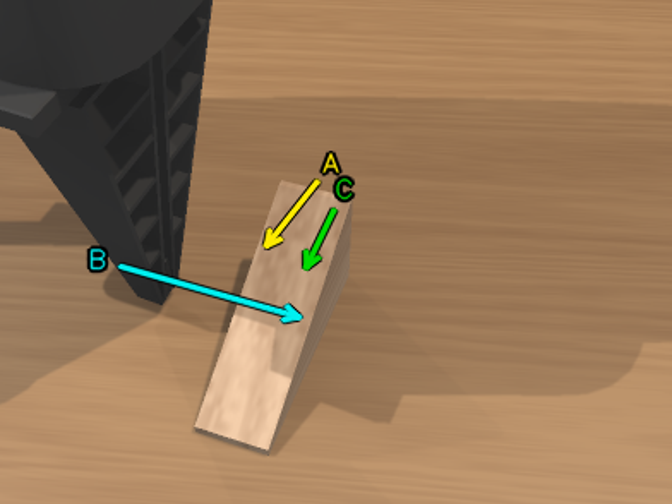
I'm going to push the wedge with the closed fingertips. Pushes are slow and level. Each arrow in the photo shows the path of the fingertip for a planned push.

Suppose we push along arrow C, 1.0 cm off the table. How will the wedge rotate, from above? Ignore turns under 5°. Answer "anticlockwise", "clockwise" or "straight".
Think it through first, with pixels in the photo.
The push goes from (333, 210) to (306, 267).
In the photo, it goes mostly down.
The center of mass is at (287, 300). Projected to the push's height, it's at (288, 305).
The push's line passes through the center of mass.
Pushing down, through the center of mass, slides it with almost no turn.
Answer: straight
